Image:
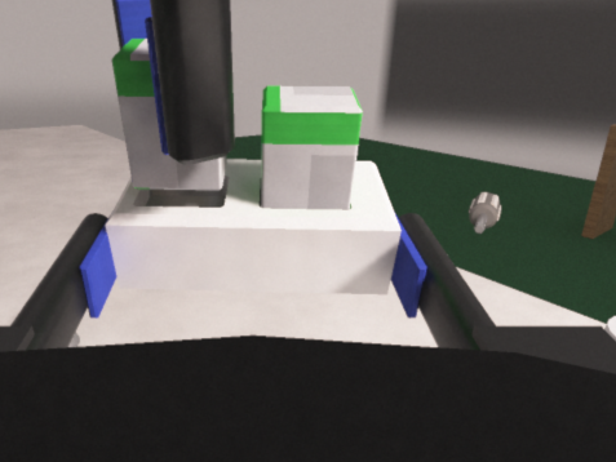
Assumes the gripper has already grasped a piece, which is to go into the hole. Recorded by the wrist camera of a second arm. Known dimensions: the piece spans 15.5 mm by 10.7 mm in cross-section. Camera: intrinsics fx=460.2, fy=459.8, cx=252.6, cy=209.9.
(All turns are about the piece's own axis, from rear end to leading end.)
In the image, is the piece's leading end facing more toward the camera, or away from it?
Away
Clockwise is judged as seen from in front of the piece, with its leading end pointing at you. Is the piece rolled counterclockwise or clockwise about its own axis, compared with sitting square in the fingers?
Counterclockwise
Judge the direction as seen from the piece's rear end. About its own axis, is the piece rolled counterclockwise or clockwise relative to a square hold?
Clockwise
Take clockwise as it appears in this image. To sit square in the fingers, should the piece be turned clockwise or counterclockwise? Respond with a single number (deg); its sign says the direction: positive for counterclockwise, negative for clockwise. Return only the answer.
28.5
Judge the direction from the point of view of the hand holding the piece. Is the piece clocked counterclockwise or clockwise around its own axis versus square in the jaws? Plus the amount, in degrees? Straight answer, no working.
Clockwise, 28.5 deg
